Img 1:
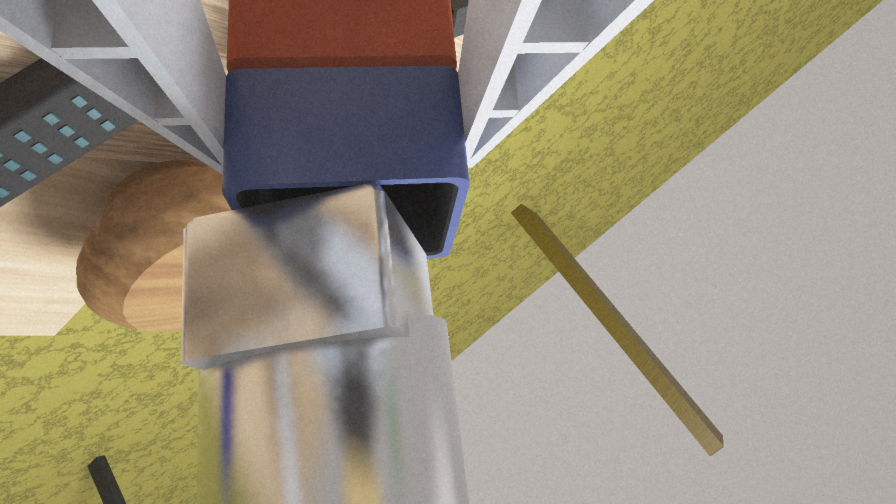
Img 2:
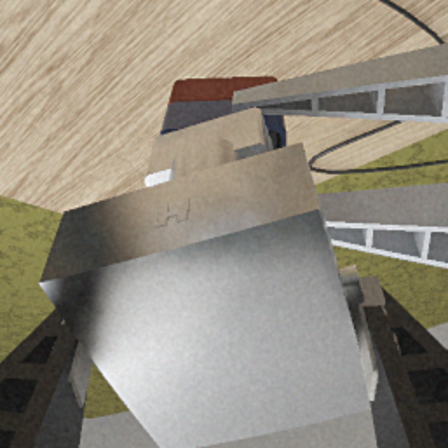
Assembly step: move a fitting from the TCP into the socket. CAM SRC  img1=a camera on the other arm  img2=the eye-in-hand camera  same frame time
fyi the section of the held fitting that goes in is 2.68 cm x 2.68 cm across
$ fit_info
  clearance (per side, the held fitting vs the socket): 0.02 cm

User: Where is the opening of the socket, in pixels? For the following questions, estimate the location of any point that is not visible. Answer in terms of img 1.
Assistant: (353, 227)

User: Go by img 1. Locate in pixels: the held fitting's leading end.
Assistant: (317, 236)

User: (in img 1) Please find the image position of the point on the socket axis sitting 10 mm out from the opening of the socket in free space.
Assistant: (356, 294)

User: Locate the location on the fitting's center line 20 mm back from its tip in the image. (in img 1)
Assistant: (325, 374)

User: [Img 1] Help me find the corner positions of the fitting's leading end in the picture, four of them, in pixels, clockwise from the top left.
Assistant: (186, 219), (377, 181), (422, 249), (272, 276)

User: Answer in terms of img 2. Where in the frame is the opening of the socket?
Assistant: (225, 182)

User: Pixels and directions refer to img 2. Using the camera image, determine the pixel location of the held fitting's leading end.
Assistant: (222, 166)

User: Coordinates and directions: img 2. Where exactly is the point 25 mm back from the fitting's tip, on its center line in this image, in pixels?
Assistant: (223, 227)

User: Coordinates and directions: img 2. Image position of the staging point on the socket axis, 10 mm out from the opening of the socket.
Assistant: (224, 204)

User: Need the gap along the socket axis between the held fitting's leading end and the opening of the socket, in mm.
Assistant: 1

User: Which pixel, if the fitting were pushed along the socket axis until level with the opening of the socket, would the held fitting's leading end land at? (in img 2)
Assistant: (222, 164)

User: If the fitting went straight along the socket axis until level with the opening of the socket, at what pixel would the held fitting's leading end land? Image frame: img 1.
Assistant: (317, 230)

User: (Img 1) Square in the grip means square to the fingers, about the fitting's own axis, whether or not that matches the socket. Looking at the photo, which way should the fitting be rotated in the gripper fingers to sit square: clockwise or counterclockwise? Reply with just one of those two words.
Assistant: clockwise

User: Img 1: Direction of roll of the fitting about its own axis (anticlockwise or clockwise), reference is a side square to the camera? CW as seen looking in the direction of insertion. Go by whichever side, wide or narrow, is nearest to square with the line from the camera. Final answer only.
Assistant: Anticlockwise

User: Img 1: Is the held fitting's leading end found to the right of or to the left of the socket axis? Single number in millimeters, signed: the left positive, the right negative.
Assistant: +5

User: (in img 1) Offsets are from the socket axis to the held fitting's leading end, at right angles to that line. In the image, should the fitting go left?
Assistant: No

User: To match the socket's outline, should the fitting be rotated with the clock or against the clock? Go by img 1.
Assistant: with

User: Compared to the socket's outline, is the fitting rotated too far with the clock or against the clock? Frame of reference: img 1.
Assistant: against

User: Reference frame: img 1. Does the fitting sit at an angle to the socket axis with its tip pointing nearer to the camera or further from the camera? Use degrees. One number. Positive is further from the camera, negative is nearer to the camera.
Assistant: +2

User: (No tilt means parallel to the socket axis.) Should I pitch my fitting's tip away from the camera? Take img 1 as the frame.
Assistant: No.

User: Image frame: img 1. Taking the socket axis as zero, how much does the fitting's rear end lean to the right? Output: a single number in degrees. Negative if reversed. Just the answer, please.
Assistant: +2

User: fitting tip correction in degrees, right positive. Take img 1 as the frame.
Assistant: 2
